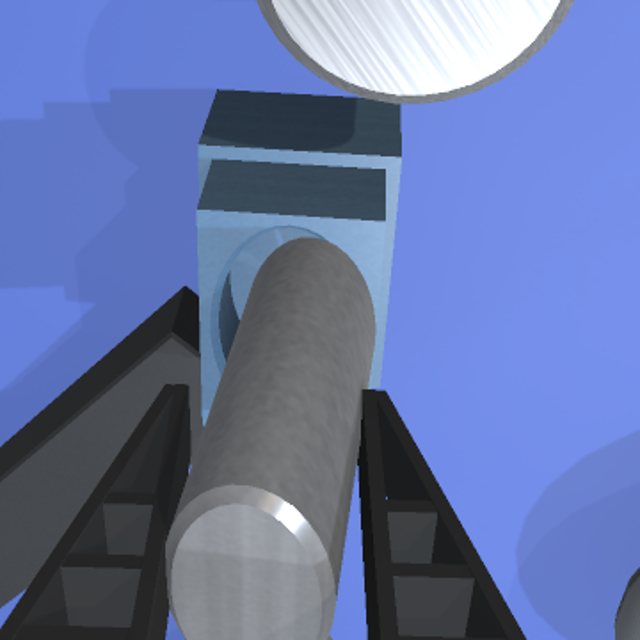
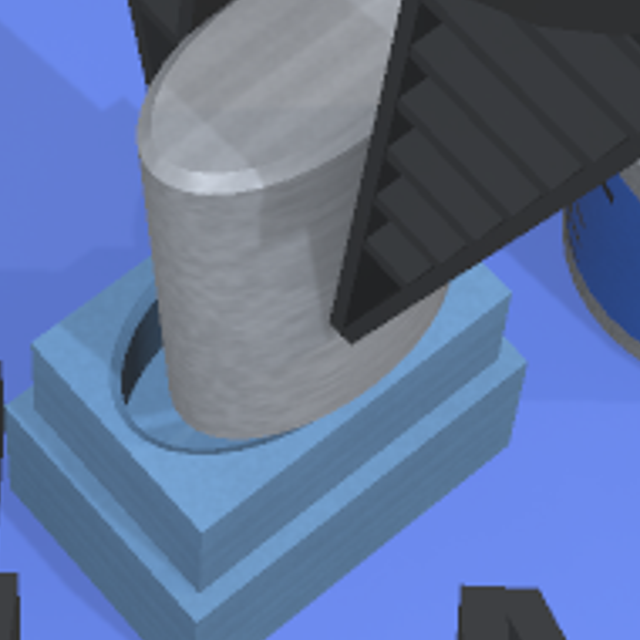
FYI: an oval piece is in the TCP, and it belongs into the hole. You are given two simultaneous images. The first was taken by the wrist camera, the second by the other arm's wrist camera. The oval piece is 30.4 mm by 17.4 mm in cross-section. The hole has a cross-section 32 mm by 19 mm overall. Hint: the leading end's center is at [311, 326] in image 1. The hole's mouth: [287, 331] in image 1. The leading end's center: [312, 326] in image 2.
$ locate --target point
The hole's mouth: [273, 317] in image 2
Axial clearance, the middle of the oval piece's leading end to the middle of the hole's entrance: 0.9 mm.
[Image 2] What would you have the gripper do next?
Tilt the oval piece's back end 4° right and 2° closer to the camera, pivoting on its leading end. Shift the oval piece 3.6 mm left and 1.0 mm farther from the camera. Then guide it straight in.
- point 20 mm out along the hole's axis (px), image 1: [272, 436]
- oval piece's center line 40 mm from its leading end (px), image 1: [251, 577]
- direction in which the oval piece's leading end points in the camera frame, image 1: [0.17, -0.53, 0.83]
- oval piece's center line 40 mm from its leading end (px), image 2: [299, 77]
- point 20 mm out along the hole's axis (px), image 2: [282, 209]
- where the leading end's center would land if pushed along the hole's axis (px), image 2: [312, 330]
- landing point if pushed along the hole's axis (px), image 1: [311, 322]

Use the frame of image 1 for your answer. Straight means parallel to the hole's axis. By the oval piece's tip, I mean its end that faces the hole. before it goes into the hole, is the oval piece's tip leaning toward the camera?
yes

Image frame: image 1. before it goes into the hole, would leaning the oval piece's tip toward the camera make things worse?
yes
